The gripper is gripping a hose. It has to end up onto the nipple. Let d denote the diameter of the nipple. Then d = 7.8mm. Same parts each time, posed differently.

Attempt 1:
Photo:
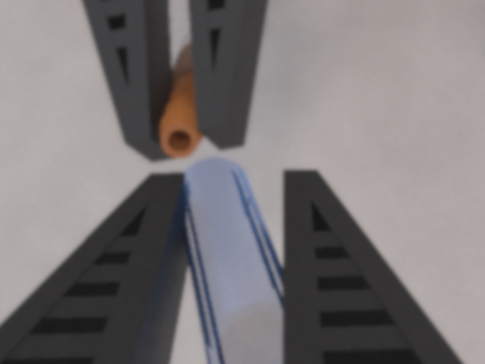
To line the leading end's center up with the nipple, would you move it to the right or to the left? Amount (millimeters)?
Left, 6.6 mm

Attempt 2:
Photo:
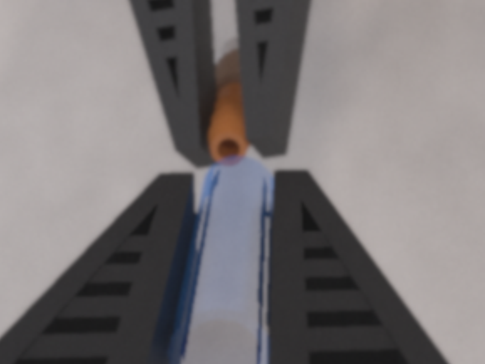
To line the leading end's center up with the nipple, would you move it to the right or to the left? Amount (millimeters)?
Left, 2.4 mm
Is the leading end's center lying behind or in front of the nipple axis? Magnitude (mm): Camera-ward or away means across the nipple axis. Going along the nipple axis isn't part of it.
In front, 3.7 mm

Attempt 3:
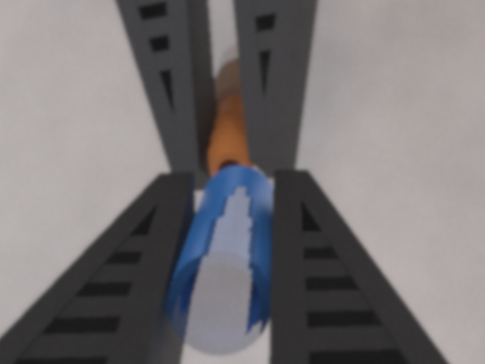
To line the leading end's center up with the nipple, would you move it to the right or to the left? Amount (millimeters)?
Left, 1.8 mm
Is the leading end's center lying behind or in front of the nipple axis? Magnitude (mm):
Behind, 0.6 mm

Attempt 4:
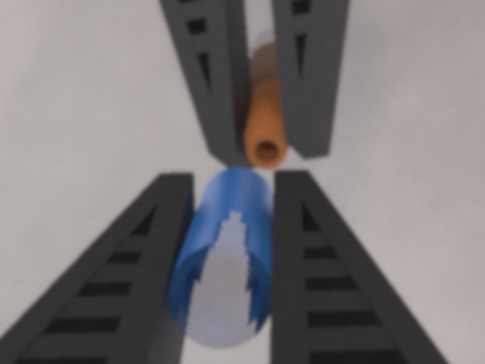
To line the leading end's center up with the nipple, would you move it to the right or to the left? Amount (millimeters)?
Right, 3.3 mm
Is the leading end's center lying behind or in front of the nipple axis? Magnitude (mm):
Behind, 3.3 mm

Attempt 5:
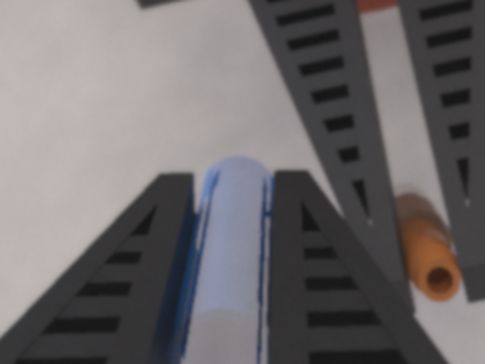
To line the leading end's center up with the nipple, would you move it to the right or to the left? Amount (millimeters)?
Right, 28.8 mm
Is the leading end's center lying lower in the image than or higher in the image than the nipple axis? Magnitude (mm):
Higher, 13.0 mm

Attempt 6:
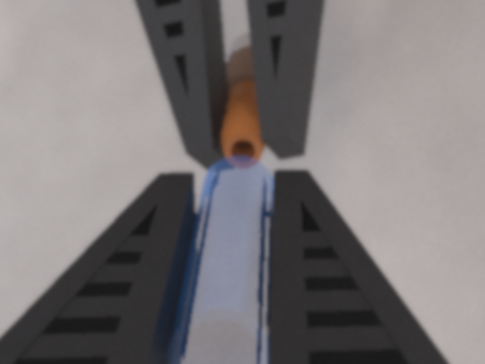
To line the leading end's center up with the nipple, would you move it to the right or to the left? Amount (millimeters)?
0.0 mm
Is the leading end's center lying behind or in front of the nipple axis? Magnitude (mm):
0.0 mm

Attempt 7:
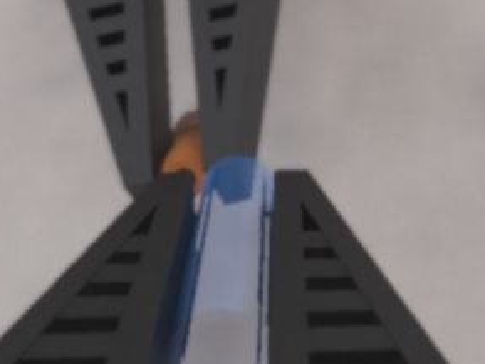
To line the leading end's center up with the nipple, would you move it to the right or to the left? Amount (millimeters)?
Left, 8.4 mm
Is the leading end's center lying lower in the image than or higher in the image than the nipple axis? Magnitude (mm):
0.0 mm

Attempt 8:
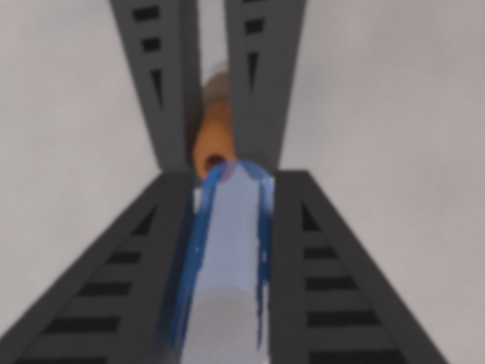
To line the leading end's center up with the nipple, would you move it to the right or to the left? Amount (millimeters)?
Left, 3.8 mm
